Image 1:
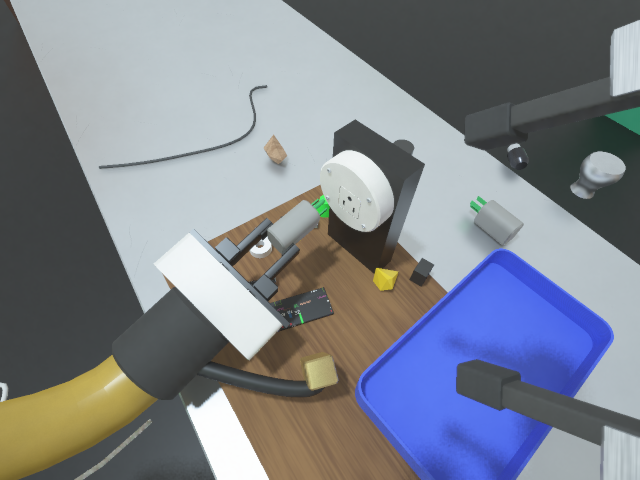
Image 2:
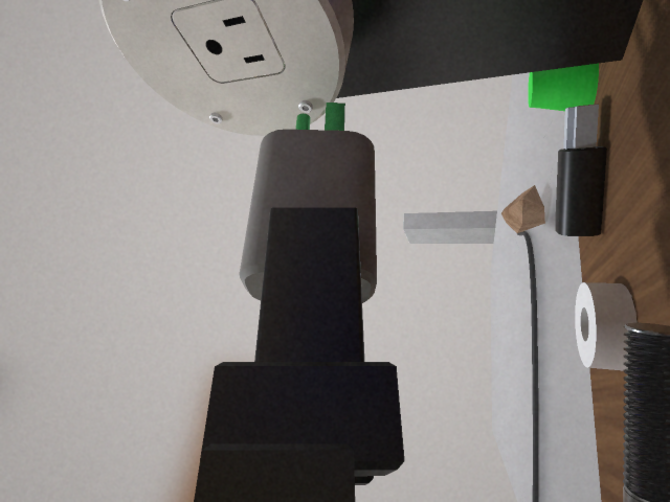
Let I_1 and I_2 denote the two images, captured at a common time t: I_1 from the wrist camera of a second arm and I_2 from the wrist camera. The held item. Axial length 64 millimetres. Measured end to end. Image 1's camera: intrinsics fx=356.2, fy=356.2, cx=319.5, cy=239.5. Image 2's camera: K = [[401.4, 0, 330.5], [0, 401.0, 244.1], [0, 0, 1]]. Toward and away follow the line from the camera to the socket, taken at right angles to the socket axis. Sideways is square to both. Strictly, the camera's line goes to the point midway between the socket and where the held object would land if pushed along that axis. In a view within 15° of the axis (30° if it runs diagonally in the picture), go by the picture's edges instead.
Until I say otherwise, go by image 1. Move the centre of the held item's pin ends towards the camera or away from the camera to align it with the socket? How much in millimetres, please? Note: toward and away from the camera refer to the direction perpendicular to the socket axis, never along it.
towards, 32 mm
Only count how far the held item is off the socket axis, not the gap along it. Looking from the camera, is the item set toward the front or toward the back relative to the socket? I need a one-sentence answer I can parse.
It is set toward the back.
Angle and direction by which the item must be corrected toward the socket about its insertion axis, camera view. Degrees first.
17° counterclockwise
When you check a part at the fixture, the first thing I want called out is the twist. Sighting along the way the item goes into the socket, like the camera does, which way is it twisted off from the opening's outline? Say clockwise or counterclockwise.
clockwise
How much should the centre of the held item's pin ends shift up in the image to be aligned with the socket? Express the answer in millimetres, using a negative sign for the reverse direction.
-15
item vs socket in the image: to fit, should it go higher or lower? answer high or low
low
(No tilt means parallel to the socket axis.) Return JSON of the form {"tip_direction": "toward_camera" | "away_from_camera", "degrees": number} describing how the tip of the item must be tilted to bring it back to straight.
{"tip_direction": "away_from_camera", "degrees": 6}
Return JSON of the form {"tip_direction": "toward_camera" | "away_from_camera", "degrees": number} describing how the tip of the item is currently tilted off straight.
{"tip_direction": "toward_camera", "degrees": 6}
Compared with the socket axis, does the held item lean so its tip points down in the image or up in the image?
up
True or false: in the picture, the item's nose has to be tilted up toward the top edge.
False
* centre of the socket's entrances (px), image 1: (349, 202)
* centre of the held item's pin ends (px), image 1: (323, 202)
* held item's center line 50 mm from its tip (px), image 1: (286, 233)
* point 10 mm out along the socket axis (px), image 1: (341, 208)
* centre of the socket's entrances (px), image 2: (230, 43)
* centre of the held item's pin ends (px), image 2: (320, 117)
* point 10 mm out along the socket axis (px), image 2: (220, 66)
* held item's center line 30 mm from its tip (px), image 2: (315, 187)
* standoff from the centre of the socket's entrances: 5 mm
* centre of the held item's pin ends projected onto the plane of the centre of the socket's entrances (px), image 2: (323, 107)
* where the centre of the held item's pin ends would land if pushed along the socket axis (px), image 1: (326, 200)
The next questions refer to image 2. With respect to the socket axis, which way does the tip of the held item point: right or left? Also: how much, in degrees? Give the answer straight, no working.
left, 6°
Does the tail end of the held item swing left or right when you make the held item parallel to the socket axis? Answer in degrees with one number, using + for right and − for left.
-6
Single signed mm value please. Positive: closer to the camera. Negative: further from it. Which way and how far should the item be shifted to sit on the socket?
10
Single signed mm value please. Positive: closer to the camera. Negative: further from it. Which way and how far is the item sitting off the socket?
-10
